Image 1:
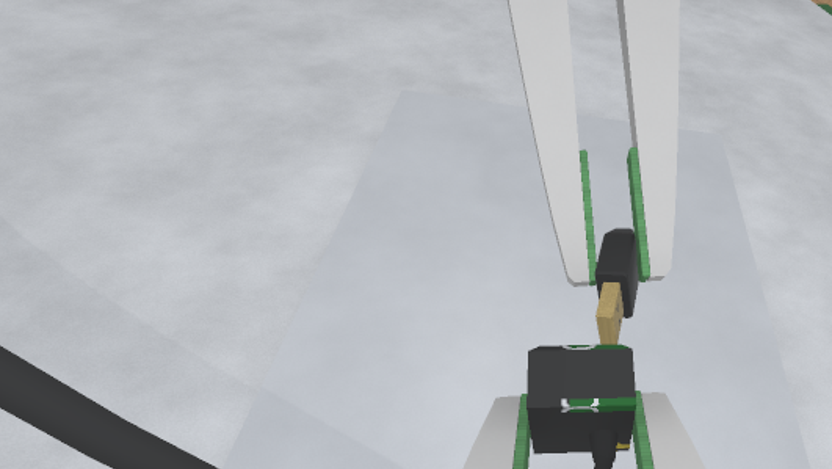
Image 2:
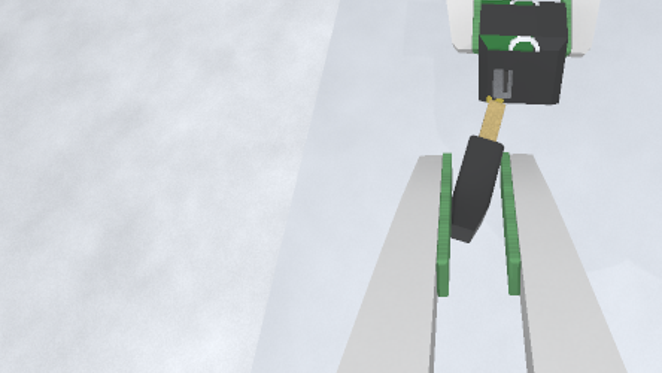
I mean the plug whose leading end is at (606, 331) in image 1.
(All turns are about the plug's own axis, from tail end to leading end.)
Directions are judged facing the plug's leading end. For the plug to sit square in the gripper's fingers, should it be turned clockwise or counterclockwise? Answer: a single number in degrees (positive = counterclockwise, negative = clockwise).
-6.8
